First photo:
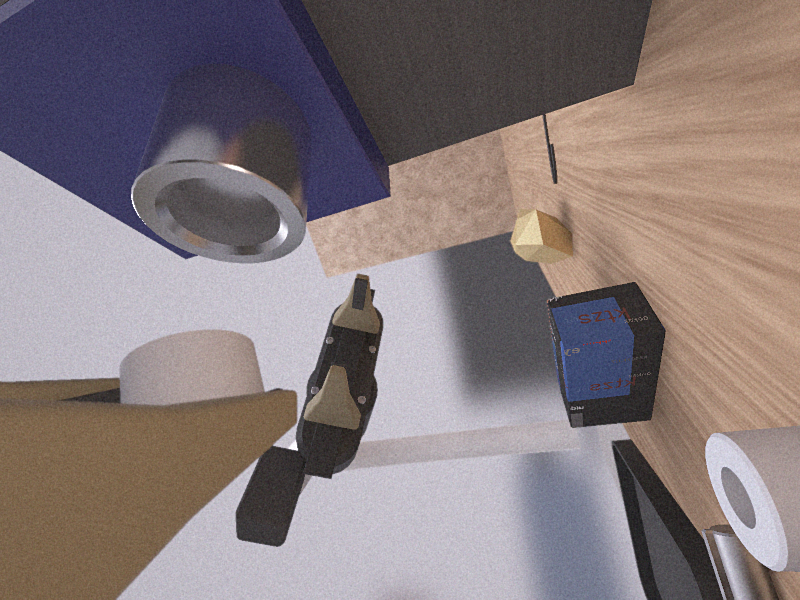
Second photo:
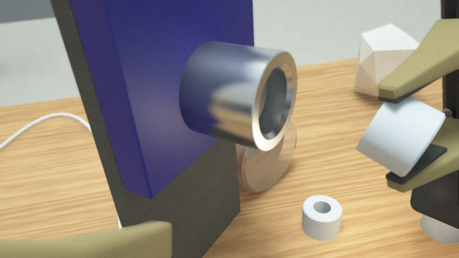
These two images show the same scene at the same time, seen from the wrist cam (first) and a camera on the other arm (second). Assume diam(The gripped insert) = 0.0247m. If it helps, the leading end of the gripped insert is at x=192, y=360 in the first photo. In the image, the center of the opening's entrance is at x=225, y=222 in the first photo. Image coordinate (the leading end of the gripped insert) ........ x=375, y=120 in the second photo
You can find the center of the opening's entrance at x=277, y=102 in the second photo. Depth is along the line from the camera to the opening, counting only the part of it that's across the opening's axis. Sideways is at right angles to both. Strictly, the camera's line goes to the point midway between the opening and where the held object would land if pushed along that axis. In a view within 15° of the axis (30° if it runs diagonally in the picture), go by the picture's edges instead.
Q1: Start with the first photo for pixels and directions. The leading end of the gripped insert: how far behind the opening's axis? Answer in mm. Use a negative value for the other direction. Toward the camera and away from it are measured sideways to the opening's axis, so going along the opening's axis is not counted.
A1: 0

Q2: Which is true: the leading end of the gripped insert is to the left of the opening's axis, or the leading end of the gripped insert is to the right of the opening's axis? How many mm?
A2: Left, 1 mm

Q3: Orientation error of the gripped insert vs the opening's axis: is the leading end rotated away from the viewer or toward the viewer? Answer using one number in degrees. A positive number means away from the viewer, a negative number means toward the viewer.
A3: 10

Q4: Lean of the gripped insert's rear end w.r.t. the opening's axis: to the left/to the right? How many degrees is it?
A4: Right, 15°

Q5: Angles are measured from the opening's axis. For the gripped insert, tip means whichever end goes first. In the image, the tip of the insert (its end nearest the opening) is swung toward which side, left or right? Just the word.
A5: left
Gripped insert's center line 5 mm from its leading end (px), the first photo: x=195, y=381
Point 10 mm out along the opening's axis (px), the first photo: x=219, y=254
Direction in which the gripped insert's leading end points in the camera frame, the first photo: [-0.37, -0.82, 0.43]
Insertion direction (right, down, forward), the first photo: [-0.06, -0.89, 0.44]
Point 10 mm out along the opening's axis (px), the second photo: x=300, y=107
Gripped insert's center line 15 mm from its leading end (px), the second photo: x=416, y=143
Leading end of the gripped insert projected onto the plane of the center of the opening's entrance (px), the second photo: x=278, y=100
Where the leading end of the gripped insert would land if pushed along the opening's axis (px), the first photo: x=220, y=220
